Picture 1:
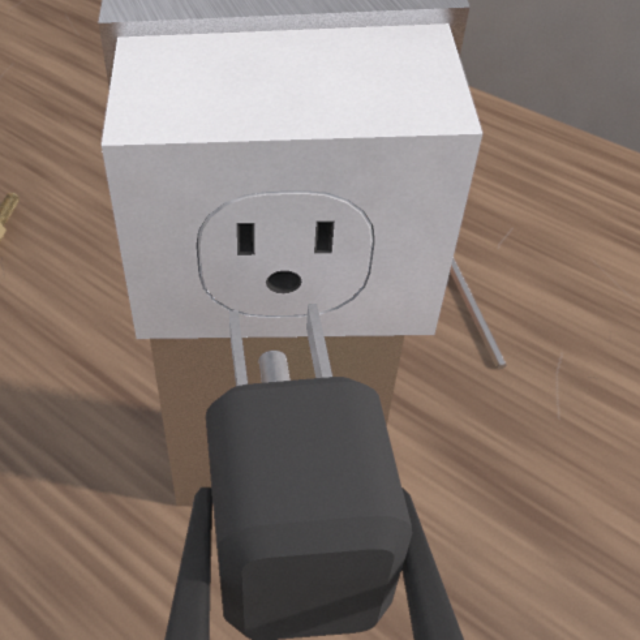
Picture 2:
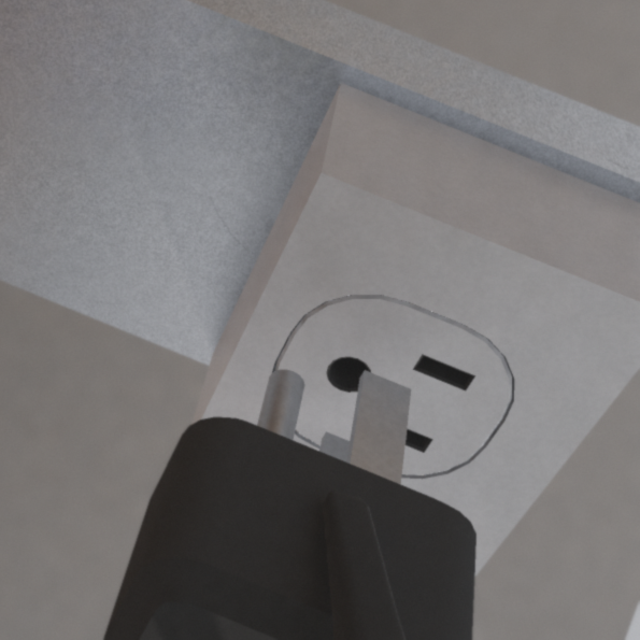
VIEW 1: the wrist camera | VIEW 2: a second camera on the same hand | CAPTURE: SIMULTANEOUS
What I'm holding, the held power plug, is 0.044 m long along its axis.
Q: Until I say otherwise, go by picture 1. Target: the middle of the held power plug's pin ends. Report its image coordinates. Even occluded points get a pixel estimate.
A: (272, 336)
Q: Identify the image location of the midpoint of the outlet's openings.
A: (284, 259)
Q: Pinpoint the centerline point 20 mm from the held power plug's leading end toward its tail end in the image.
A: (289, 441)
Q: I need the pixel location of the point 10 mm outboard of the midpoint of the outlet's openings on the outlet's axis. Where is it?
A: (287, 306)
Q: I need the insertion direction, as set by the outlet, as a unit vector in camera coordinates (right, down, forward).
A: [0.04, -0.74, 0.67]
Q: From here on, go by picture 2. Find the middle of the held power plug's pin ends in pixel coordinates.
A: (328, 397)
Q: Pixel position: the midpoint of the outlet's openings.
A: (388, 390)
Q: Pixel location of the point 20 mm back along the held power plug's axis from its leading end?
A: (306, 515)
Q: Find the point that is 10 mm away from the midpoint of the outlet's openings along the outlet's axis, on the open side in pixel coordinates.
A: (384, 438)
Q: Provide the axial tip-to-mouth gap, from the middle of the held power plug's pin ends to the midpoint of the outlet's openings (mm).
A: 9.4
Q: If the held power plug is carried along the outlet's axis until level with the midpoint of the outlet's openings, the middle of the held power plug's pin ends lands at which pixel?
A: (335, 354)
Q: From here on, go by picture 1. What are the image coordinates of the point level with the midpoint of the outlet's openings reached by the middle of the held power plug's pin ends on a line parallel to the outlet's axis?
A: (270, 293)
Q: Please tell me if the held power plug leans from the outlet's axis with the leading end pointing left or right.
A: left
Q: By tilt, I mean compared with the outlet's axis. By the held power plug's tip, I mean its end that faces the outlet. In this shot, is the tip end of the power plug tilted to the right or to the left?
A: It's tilted to the left.
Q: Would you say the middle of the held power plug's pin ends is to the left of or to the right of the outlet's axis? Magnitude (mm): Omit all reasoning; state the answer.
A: 2.7 mm left
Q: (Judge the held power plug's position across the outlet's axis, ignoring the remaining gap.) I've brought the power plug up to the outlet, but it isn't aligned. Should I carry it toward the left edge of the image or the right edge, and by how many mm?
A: The right edge, 2.7 mm
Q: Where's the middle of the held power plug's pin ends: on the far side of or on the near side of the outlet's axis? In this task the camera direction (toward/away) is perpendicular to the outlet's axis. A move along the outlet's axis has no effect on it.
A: far side
